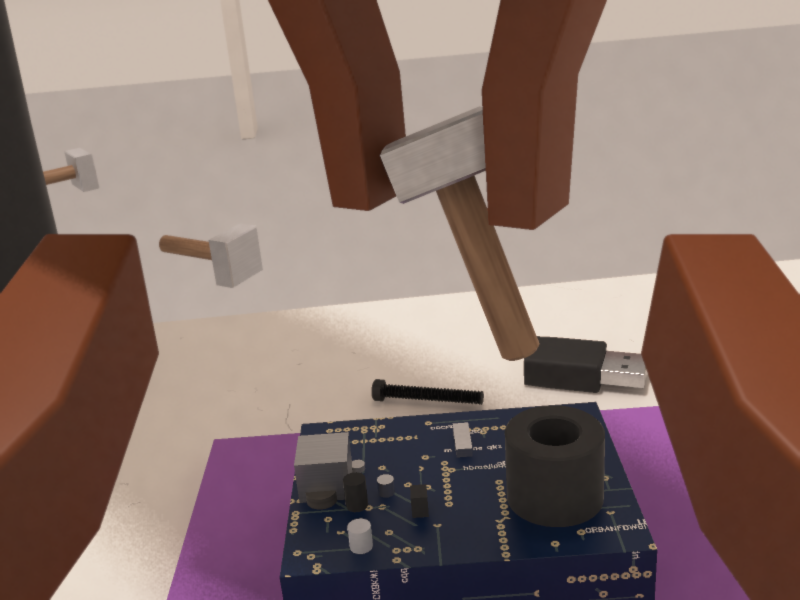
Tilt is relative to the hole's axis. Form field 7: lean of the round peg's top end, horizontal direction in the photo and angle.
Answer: Left, 19°

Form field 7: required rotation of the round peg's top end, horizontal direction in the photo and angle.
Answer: Right, 19°

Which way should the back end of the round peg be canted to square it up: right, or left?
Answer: It should be canted right.

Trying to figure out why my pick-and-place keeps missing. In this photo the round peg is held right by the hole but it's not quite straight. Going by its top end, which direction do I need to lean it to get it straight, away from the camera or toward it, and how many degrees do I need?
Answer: Toward the camera, 10°

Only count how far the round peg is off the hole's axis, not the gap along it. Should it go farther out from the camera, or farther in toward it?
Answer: Farther out from the camera, 3.8 mm.

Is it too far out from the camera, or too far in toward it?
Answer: Too far in toward the camera, 3.8 mm.

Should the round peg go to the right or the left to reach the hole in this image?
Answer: The right

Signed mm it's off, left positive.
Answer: 5.6 mm
